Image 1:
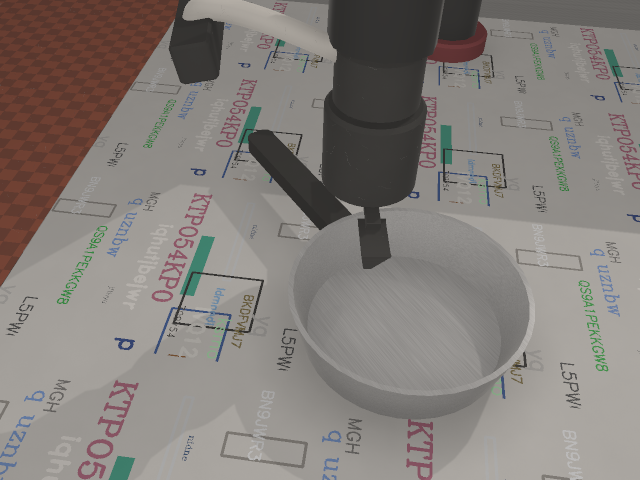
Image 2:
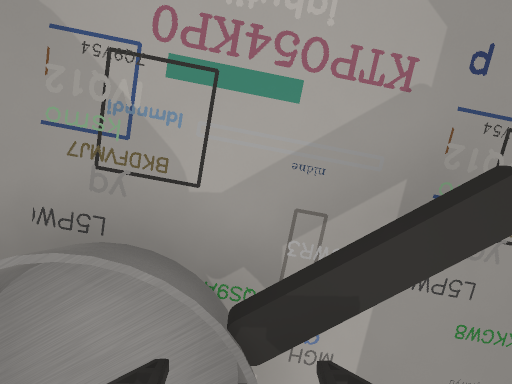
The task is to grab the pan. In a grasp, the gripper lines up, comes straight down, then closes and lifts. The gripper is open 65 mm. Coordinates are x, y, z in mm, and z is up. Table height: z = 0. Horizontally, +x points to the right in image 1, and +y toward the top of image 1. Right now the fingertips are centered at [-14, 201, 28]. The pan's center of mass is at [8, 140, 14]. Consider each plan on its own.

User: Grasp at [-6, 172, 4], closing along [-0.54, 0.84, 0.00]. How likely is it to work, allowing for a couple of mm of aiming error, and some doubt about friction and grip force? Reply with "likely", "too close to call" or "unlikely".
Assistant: unlikely

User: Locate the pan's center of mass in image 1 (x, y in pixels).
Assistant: [396, 307]

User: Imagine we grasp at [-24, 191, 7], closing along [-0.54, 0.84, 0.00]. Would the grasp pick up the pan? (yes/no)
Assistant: no

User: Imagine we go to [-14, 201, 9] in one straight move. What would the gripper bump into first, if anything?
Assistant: Nothing

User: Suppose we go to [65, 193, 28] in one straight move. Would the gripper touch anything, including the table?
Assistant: No.
